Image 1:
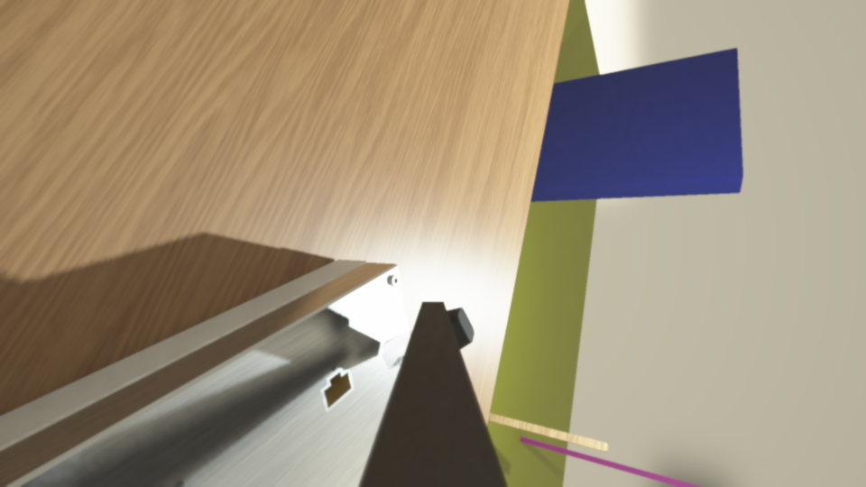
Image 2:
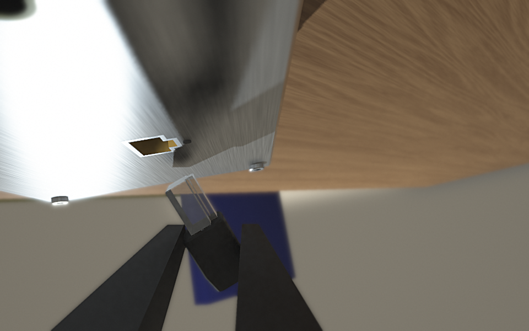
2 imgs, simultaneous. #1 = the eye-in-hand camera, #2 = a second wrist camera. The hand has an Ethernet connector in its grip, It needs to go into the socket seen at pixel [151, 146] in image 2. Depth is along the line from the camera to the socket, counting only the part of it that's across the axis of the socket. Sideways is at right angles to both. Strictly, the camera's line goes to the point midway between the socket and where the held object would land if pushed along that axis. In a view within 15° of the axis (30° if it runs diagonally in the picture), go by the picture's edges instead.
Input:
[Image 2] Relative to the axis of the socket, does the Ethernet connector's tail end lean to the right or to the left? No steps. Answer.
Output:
right

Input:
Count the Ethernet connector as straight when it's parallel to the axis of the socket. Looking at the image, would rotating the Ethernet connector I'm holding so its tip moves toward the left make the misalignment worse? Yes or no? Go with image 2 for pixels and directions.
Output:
Yes

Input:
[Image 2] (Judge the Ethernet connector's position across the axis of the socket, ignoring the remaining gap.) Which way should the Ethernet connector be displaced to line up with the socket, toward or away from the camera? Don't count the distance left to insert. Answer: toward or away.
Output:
toward

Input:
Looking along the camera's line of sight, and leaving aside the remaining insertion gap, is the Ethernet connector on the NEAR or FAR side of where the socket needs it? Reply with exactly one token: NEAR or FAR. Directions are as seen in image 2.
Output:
FAR

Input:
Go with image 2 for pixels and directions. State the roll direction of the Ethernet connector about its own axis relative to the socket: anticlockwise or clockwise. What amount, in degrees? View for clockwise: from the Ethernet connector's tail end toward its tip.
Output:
clockwise, 1°

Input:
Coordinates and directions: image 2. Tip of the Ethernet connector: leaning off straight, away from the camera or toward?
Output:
Toward

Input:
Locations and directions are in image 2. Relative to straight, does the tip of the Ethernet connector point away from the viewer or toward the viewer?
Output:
toward

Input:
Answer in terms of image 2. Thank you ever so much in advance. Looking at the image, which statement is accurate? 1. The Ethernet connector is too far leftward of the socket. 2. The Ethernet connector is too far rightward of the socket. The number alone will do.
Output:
2

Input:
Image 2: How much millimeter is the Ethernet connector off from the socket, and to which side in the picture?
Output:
5.2 mm to the right
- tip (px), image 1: [389, 355]
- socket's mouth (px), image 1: [338, 389]
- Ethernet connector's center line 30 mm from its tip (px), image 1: [456, 328]
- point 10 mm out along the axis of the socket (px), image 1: [359, 395]
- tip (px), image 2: [176, 183]
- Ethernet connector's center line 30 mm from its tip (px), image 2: [226, 264]
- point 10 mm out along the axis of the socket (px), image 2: [155, 187]
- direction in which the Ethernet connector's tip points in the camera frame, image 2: [-0.48, -0.86, -0.19]
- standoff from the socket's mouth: 4.8 mm
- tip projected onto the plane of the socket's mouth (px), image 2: [174, 167]
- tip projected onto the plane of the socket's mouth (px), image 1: [379, 353]

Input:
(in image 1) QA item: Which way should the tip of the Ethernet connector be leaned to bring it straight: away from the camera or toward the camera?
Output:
The tip should be leaned 3° away from the camera.

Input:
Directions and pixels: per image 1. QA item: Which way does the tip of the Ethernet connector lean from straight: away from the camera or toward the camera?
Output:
The tip leans 3° toward the camera.

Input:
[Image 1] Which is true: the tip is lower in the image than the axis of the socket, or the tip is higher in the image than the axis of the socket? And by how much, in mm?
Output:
higher, 15.8 mm

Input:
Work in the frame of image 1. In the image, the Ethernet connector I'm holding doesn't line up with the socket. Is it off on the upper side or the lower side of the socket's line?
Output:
upper
